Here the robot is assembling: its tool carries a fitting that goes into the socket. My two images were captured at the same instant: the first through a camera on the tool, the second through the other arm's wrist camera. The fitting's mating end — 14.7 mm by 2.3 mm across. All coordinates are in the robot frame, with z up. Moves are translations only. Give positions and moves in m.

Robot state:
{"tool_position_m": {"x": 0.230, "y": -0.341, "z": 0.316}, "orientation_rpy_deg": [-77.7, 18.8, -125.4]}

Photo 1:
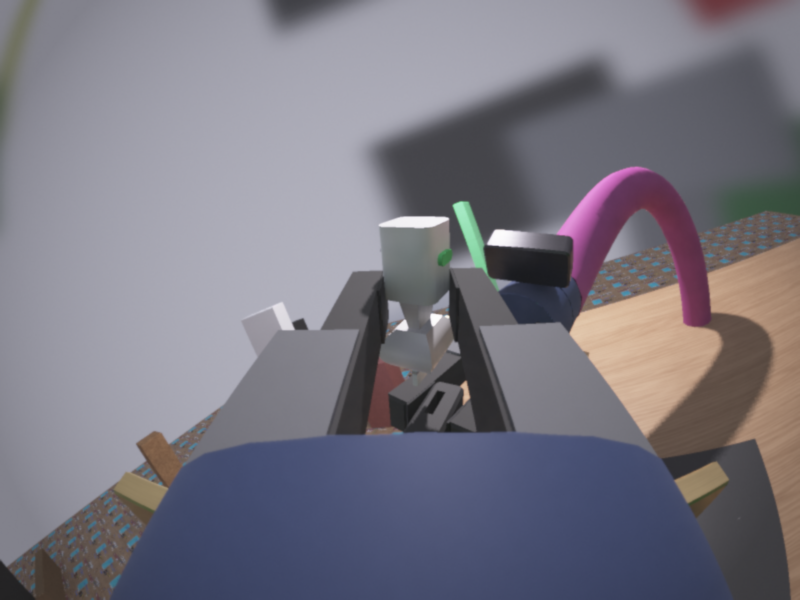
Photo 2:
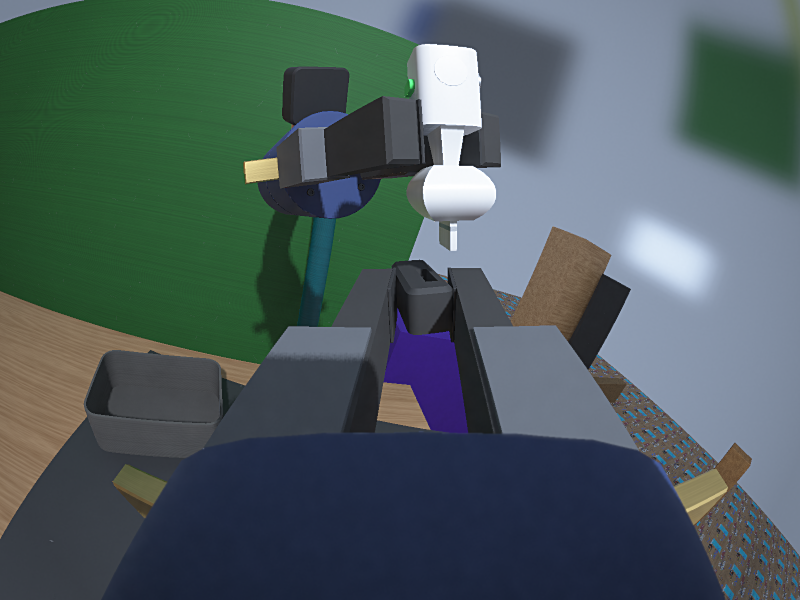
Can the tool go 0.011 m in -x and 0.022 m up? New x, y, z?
{"x": 0.219, "y": -0.341, "z": 0.338}
